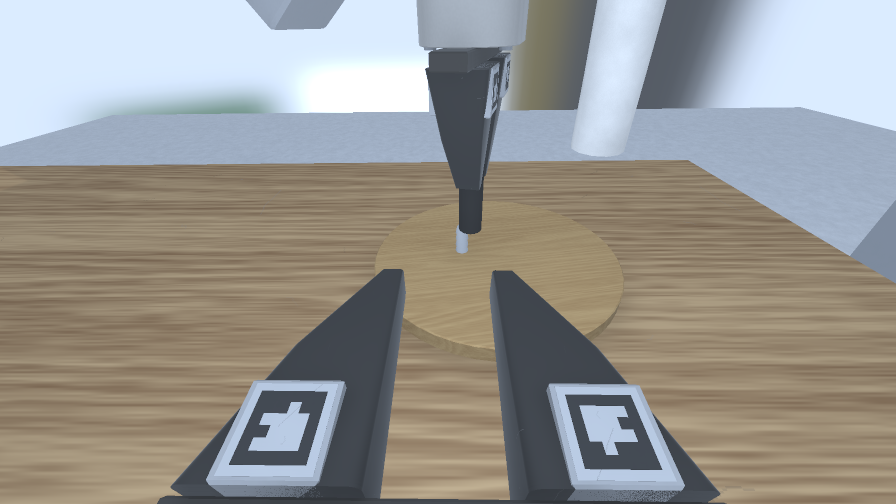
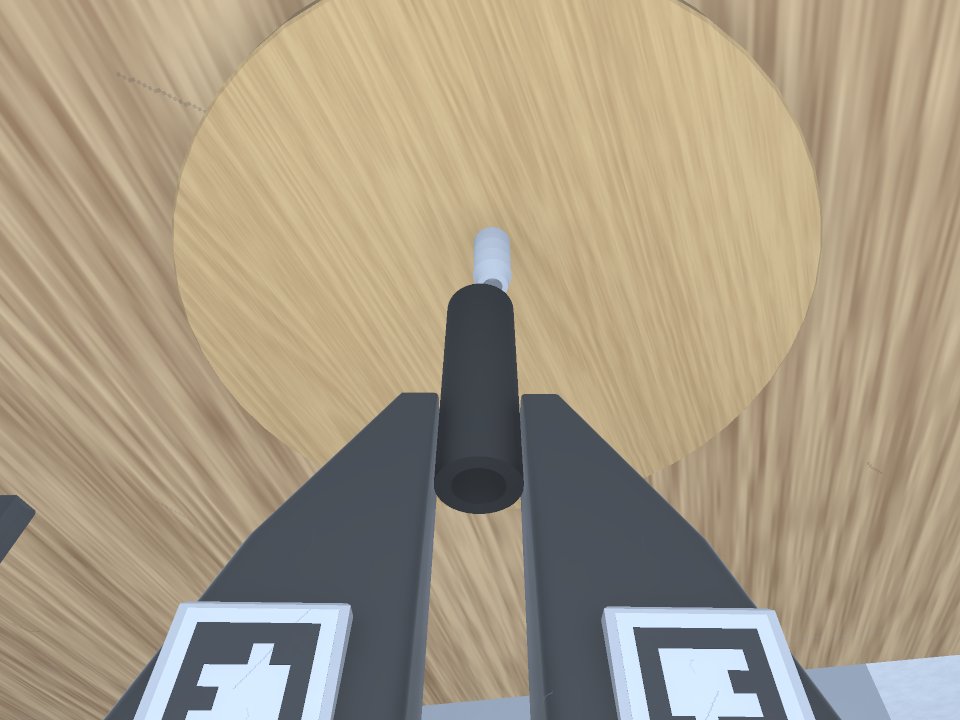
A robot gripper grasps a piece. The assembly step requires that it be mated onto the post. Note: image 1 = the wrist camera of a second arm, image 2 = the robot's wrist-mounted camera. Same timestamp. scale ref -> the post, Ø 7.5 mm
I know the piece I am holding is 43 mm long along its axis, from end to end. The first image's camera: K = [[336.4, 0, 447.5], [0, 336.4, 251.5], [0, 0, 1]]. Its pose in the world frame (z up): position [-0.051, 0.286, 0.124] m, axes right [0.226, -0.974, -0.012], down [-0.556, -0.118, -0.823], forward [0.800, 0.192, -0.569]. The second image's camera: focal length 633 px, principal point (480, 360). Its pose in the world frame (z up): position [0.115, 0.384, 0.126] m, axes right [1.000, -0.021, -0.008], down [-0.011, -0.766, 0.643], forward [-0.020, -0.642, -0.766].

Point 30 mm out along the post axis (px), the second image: (493, 395)
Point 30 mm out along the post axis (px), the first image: (462, 177)
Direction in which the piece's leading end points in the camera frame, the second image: [0.01, -0.64, 0.77]
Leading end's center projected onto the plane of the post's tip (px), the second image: (480, 308)
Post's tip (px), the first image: (462, 226)
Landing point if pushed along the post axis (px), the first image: (470, 229)
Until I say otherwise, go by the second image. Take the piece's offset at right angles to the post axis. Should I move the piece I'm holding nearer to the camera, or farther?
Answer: I should move it nearer.
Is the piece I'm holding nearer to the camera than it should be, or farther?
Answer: It's farther than it should be.
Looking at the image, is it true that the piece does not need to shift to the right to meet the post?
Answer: No
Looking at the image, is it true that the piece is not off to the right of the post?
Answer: Yes
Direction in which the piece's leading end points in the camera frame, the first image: [0.01, 0.82, 0.57]
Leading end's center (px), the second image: (480, 310)
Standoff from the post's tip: 0.5 mm
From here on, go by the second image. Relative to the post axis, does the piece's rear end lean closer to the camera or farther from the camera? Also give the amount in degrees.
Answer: 0°
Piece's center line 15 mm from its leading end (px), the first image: (470, 204)
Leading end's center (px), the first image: (470, 228)
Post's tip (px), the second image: (492, 286)
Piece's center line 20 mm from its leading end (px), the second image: (479, 379)
